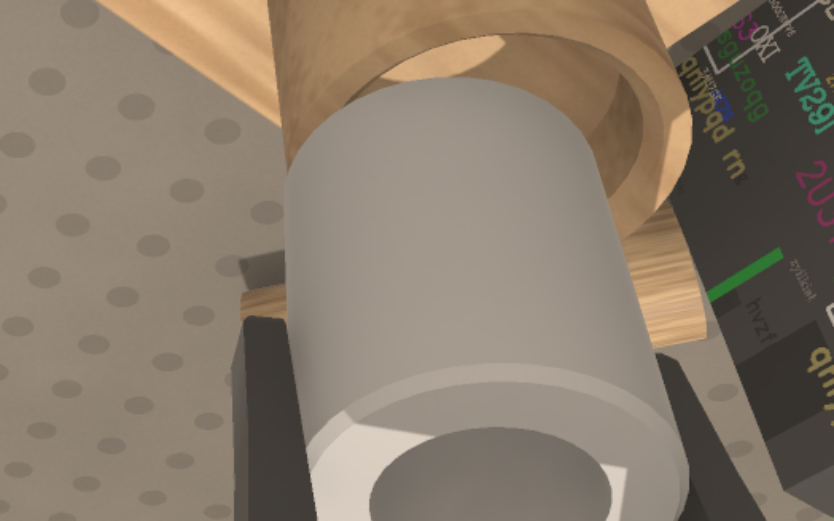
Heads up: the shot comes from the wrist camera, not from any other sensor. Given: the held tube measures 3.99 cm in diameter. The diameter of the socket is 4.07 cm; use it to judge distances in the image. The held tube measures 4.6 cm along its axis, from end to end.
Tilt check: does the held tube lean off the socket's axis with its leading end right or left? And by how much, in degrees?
2 deg right
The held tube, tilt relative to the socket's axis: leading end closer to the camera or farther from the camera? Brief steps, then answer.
If it were straight, the held tube would be seen about 49° from end-on
It's seen about 43° from end-on
Its rear end leans 49 - 43 = 6° closer to the camera, so its leading end points farther from the camera
Answer: farther
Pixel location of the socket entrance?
(487, 163)
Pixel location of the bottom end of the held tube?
(439, 200)
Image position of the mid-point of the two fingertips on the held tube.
(452, 352)
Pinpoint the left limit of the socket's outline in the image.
(334, 196)
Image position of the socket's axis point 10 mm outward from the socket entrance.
(502, 221)
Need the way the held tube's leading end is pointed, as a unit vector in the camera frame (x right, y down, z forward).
[0.06, -0.58, 0.81]
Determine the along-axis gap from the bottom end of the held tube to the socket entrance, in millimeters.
4.5
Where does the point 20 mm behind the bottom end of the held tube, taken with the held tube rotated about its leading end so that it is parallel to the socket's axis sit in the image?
(467, 326)
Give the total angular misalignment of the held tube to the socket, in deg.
6
